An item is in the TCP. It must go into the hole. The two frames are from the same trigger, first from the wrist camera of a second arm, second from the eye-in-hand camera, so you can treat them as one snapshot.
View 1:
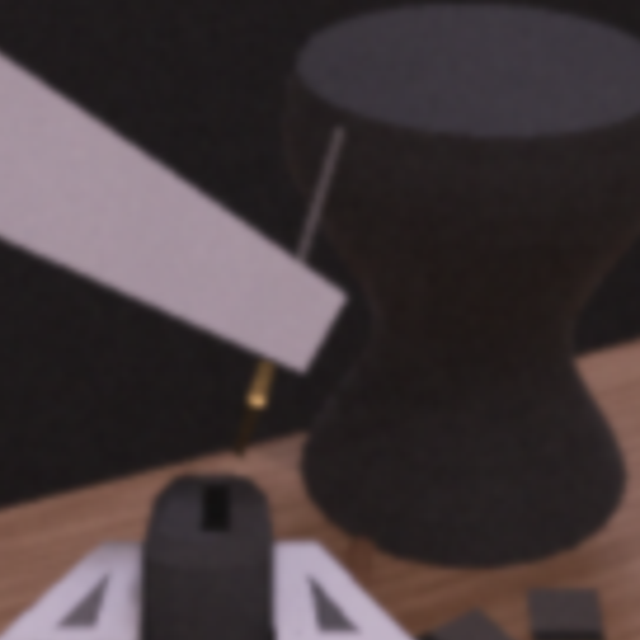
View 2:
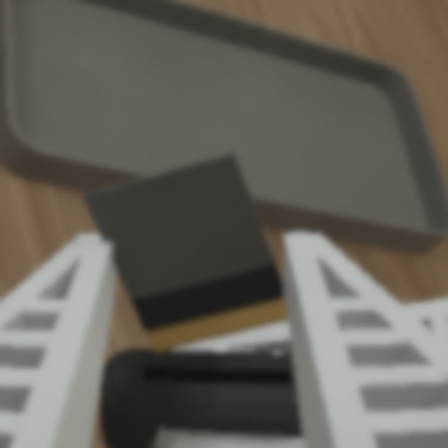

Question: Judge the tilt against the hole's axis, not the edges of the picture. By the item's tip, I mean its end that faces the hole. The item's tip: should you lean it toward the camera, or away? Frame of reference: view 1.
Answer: away
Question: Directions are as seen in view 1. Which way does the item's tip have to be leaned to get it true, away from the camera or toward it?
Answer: Away
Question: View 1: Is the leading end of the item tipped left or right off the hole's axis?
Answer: left
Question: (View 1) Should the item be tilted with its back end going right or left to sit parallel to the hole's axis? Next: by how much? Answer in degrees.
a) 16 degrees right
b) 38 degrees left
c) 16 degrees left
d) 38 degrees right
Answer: c
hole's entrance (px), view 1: (214, 503)
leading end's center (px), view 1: (245, 432)
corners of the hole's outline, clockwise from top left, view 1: (204, 480), (227, 481), (227, 530), (200, 529)
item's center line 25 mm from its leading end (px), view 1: (318, 199)
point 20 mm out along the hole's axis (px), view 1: (216, 292)
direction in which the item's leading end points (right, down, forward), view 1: [-0.30, 0.91, -0.29]
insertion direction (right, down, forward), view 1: [-0.01, 1.00, 0.09]
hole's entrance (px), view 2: (219, 375)
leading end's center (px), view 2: (224, 334)
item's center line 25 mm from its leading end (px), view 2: (164, 193)
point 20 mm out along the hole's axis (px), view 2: (232, 297)
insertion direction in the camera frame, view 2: [-0.04, 0.75, 0.66]
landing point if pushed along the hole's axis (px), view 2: (220, 359)
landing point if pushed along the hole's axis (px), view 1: (244, 504)
